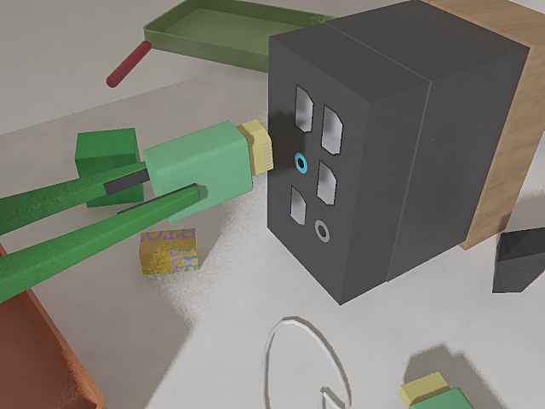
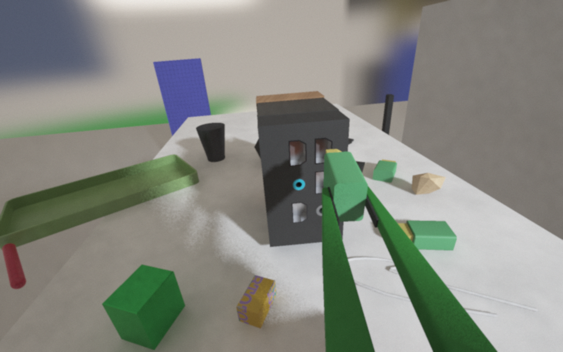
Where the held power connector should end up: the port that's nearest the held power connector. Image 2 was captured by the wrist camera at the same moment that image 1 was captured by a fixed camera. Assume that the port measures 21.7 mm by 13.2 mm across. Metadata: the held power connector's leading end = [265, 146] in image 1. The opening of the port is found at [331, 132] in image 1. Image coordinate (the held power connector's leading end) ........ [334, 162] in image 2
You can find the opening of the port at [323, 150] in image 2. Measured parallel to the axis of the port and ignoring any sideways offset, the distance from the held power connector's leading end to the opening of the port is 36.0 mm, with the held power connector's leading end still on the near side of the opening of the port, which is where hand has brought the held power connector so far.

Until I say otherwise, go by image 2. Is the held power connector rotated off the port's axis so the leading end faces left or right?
Right

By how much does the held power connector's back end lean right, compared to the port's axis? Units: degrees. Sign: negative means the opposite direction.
-4

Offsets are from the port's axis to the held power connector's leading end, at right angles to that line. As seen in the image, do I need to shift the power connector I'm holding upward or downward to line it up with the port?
downward

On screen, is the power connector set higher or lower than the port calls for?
higher

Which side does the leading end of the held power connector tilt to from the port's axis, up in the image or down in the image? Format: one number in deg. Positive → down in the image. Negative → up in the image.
-5

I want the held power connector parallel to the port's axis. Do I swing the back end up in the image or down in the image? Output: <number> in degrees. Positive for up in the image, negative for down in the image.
5

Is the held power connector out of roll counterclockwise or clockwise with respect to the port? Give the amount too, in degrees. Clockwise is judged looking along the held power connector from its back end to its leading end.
0°
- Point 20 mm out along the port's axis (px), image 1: [296, 145]
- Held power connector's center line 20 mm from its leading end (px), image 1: [223, 162]
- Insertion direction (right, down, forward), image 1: [0.84, -0.34, 0.42]
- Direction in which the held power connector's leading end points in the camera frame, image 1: [0.88, -0.36, 0.31]
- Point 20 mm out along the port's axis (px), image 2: [329, 159]
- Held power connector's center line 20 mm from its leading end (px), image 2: [339, 176]
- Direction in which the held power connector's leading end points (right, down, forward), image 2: [0.01, -0.53, 0.85]
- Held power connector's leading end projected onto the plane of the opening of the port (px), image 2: [323, 145]
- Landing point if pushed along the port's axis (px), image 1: [332, 123]

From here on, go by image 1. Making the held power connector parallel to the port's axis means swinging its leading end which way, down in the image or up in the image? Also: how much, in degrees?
1° down
